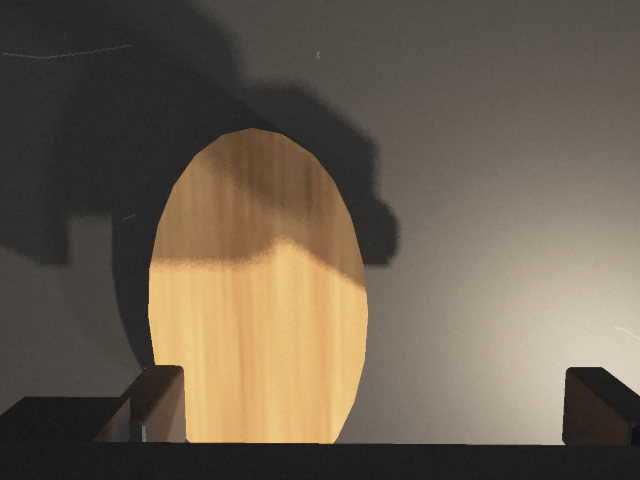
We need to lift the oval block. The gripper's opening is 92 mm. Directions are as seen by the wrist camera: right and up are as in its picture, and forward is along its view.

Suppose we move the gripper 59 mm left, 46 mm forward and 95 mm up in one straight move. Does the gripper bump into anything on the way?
No.

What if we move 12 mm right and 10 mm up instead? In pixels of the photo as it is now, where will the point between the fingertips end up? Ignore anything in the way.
[422, 364]

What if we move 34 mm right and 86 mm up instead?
[513, 52]

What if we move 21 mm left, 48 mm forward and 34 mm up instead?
[295, 257]

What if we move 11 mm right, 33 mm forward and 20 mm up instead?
[400, 308]

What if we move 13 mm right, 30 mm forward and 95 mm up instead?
[408, 53]

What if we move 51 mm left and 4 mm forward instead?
[167, 399]

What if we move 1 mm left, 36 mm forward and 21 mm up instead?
[358, 301]
